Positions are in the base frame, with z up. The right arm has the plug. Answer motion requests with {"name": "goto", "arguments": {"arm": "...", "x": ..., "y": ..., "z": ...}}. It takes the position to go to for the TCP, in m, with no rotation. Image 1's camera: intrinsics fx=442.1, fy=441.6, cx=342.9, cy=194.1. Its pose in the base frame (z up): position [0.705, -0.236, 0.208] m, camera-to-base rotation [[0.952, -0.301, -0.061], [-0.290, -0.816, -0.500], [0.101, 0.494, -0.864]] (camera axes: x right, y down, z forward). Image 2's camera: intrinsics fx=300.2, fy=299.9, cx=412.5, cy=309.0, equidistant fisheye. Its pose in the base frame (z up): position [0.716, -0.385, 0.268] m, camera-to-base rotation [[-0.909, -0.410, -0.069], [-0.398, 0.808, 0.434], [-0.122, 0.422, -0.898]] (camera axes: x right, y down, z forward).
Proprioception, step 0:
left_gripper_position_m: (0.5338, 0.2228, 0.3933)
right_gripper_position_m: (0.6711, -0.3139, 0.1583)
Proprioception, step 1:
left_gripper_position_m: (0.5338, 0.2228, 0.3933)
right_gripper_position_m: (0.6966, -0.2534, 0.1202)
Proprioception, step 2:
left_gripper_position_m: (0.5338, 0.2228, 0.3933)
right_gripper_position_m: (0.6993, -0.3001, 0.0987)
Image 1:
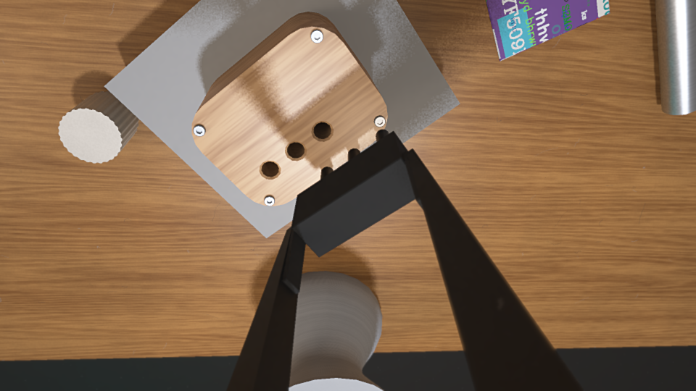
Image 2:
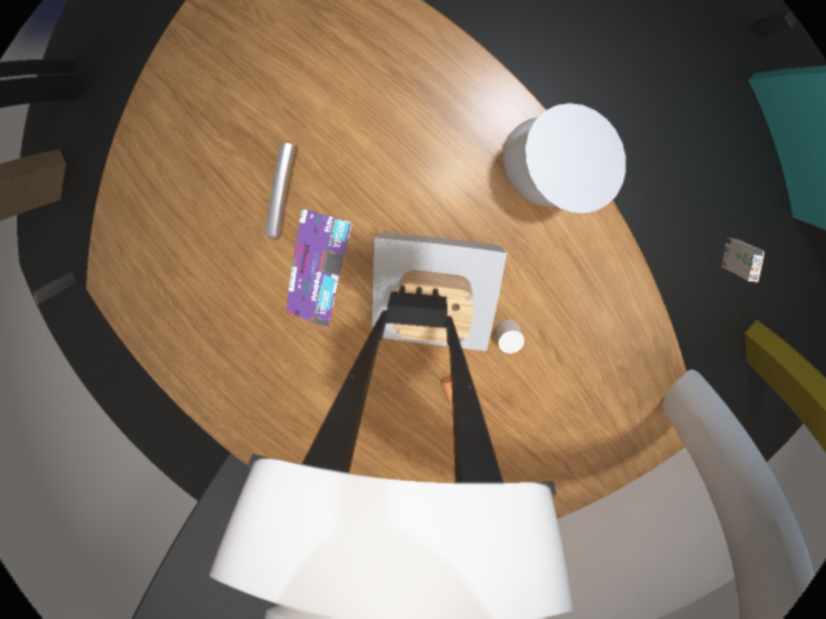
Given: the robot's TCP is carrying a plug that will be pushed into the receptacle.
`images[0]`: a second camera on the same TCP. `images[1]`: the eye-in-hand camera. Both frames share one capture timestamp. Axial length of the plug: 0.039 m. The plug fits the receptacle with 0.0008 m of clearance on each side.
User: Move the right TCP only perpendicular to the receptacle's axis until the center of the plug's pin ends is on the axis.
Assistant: {"name": "goto", "arguments": {"arm": "right", "x": 0.6798, "y": -0.2935, "z": 0.0987}}

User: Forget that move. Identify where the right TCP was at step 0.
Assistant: (0.6711, -0.3139, 0.1583)

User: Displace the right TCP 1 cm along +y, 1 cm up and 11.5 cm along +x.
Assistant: {"name": "goto", "arguments": {"arm": "right", "x": 0.8143, "y": -0.2901, "z": 0.1087}}
